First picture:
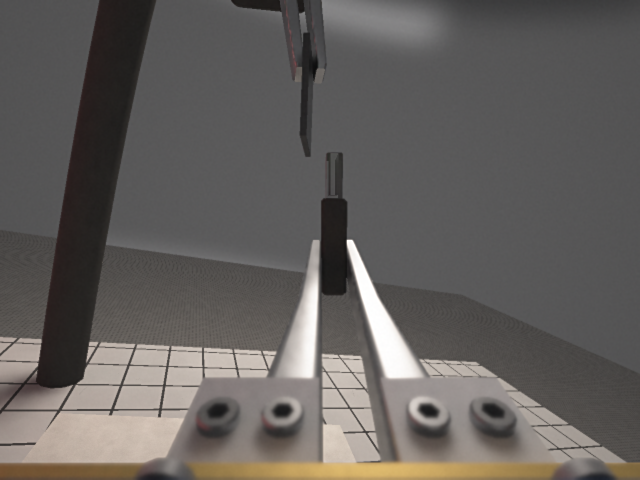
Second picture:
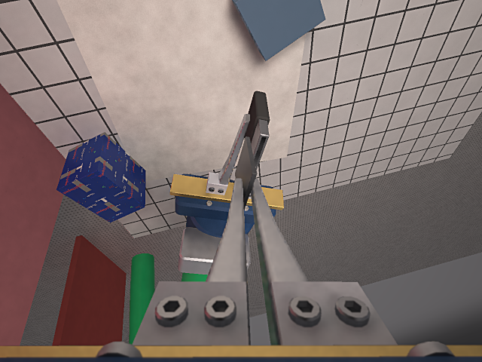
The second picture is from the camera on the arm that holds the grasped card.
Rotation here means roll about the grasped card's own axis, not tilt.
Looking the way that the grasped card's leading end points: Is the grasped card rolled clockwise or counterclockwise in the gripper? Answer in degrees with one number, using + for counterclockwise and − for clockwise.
-13
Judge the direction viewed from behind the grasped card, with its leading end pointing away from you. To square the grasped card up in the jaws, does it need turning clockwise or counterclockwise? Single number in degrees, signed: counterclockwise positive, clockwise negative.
13
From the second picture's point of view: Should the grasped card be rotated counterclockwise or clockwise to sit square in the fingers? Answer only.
counterclockwise
